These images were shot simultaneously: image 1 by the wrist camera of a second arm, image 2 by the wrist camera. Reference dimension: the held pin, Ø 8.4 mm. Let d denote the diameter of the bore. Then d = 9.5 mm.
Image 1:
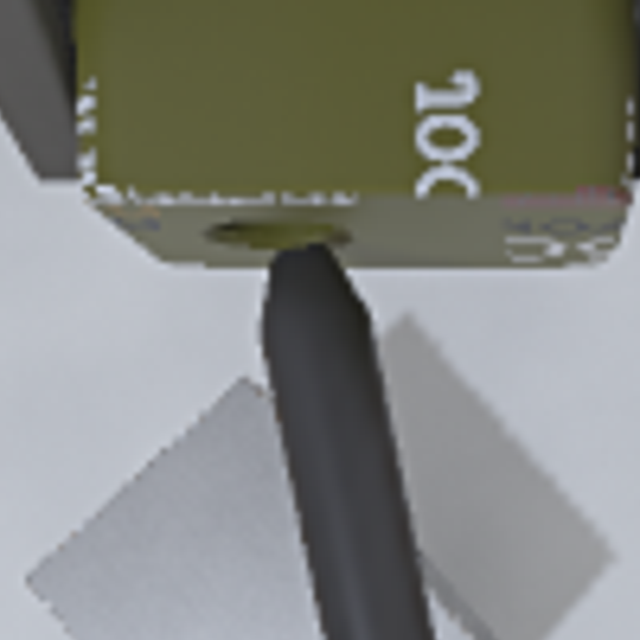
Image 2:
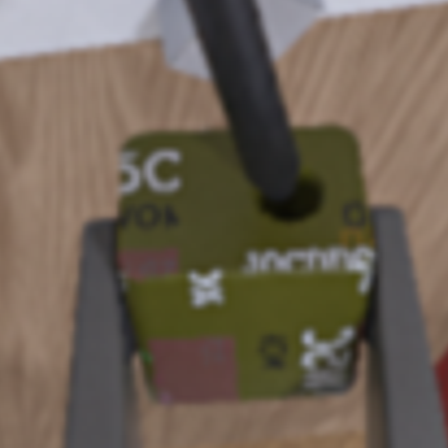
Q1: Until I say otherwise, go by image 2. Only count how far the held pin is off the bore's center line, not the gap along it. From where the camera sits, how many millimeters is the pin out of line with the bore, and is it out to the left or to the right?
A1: 1.5 mm, to the left

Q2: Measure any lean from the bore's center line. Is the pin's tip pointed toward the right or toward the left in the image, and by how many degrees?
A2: Toward the right, 11°
